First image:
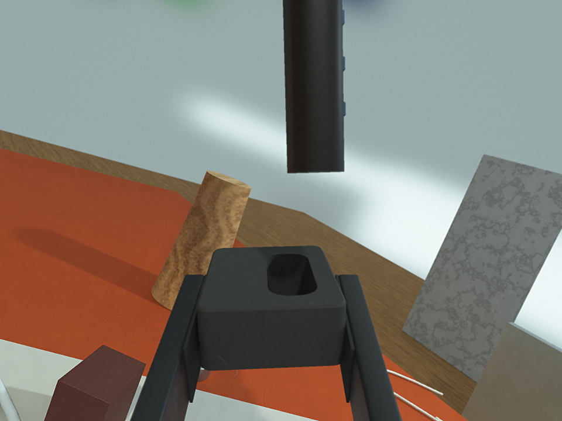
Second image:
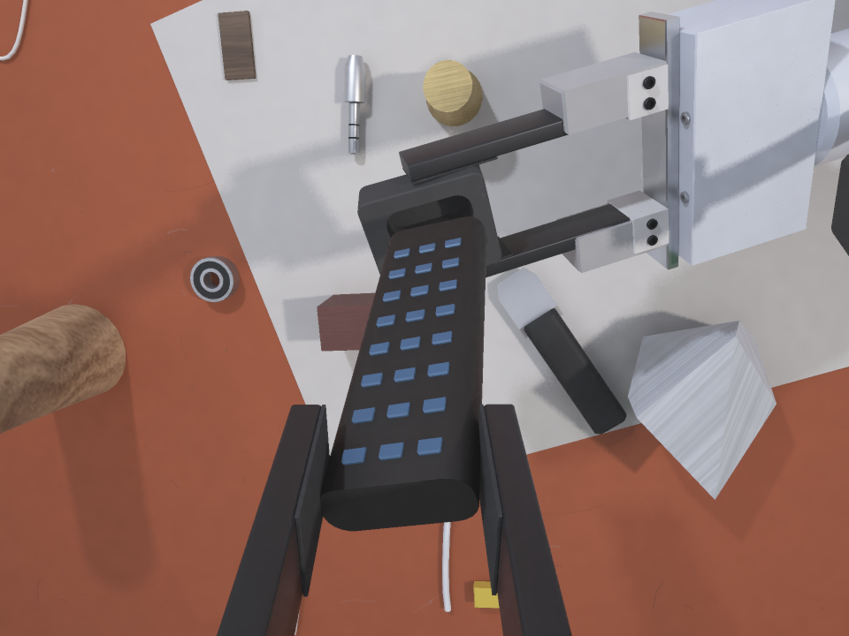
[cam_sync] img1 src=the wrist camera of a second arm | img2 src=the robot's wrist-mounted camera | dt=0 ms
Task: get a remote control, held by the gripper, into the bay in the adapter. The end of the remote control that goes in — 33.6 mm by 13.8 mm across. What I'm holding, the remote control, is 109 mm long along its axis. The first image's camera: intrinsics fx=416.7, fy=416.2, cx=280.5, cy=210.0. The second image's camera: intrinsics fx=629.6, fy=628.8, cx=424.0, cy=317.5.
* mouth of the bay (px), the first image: (289, 272)
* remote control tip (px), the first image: (313, 172)
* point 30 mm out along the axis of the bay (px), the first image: (289, 180)
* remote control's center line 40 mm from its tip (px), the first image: (310, 34)
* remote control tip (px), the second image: (437, 241)
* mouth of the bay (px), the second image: (430, 220)
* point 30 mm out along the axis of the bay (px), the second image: (435, 256)
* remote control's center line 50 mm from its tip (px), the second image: (423, 329)
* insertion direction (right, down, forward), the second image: [-0.05, -0.56, 0.83]
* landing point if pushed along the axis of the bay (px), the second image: (431, 202)
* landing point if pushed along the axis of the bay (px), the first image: (312, 274)

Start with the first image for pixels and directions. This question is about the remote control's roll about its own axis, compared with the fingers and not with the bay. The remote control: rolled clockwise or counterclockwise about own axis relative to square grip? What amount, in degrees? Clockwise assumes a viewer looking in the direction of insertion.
counterclockwise, 17°

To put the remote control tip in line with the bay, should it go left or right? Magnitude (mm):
left, 7.2 mm

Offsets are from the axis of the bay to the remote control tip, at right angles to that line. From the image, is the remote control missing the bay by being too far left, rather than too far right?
No

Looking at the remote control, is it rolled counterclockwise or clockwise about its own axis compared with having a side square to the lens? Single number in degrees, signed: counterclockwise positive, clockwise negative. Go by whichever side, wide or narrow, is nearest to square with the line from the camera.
8

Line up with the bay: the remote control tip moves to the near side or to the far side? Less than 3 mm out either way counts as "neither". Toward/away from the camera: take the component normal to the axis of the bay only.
neither

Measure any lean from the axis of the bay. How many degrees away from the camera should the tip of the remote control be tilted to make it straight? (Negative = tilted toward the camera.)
9°
